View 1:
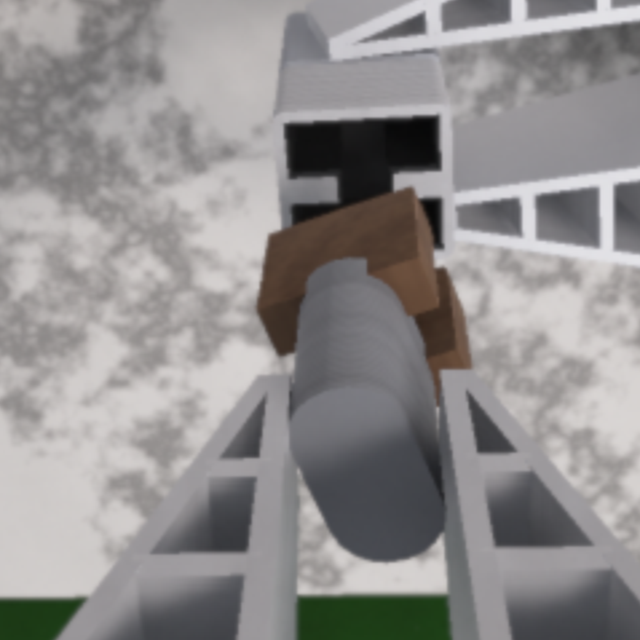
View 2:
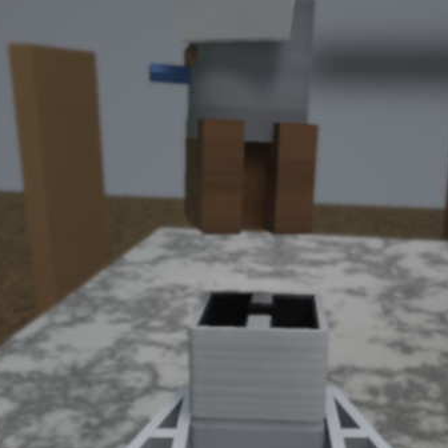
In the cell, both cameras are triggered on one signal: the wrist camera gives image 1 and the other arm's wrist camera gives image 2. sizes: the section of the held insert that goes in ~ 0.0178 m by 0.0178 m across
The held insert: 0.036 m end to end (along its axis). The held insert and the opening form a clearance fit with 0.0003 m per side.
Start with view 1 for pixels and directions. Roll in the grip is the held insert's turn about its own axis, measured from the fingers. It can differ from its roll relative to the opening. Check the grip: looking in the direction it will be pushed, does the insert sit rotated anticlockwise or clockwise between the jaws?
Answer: It sits rotated anticlockwise between the jaws.

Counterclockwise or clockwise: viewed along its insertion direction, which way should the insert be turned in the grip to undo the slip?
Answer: It should be turned clockwise in the grip.

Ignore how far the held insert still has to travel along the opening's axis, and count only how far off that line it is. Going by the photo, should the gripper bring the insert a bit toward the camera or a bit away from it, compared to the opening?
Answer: A bit toward the camera, 3.1 mm.

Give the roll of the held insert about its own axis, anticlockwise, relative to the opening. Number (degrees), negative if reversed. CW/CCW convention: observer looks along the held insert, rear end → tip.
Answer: +18

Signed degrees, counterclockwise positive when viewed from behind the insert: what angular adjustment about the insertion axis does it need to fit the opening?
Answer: -18

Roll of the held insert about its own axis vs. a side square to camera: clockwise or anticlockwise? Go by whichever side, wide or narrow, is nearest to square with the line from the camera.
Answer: anticlockwise

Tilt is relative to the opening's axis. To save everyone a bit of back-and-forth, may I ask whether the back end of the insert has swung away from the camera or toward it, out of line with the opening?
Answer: Toward

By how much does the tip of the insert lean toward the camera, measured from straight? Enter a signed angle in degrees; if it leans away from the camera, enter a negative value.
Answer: -2°
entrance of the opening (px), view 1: (365, 187)
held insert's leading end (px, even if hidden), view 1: (367, 269)
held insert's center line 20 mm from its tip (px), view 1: (367, 369)
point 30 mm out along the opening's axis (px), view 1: (370, 323)
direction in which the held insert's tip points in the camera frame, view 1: [0.04, -0.38, 0.92]
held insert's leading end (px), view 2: (243, 226)
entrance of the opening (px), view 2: (260, 309)
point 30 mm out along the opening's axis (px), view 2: (262, 133)
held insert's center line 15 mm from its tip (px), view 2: (247, 136)
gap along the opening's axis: 14.6 mm
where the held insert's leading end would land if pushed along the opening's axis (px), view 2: (243, 308)
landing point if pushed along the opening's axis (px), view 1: (365, 208)

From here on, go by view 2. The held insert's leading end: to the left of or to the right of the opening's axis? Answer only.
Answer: left

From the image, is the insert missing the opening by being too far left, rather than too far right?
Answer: Yes
